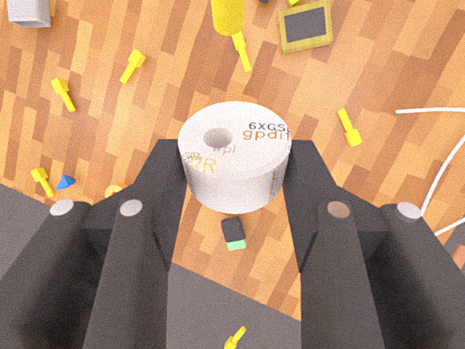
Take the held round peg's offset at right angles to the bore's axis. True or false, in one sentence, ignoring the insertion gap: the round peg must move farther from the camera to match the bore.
False, it must not move farther from the camera.
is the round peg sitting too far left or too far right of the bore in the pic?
too far right
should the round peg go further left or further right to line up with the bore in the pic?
further left
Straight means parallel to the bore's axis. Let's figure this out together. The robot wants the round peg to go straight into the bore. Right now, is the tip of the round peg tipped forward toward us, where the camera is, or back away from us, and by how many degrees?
Back away from us, 24 degrees.
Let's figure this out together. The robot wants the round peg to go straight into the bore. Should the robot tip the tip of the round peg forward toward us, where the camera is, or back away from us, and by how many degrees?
Forward toward us, 24 degrees.
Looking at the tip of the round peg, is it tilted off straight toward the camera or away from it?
Away
